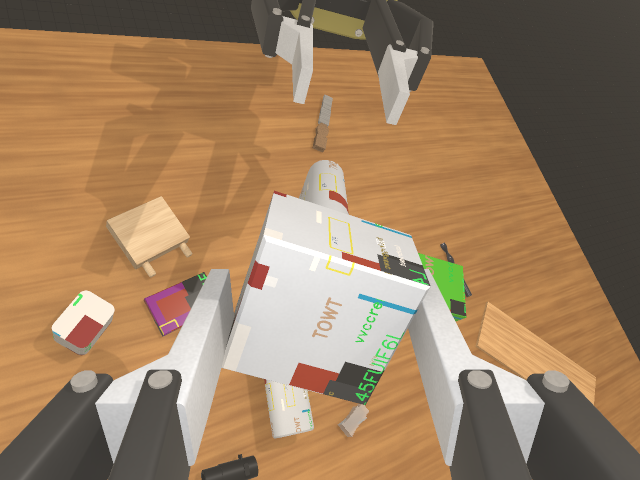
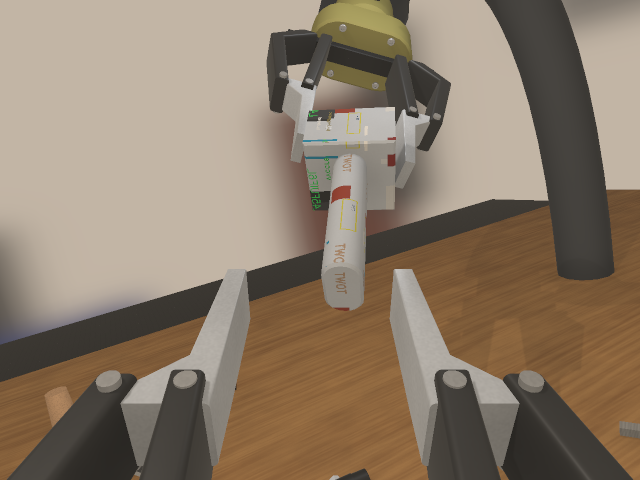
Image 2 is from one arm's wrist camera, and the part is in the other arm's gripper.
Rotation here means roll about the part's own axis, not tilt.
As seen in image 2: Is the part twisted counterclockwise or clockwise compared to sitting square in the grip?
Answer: Counterclockwise
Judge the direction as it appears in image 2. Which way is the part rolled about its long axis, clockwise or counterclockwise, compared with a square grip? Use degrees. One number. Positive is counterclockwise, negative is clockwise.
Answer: 19
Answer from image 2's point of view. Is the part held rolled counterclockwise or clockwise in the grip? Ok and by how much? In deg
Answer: Counterclockwise, 19 degrees
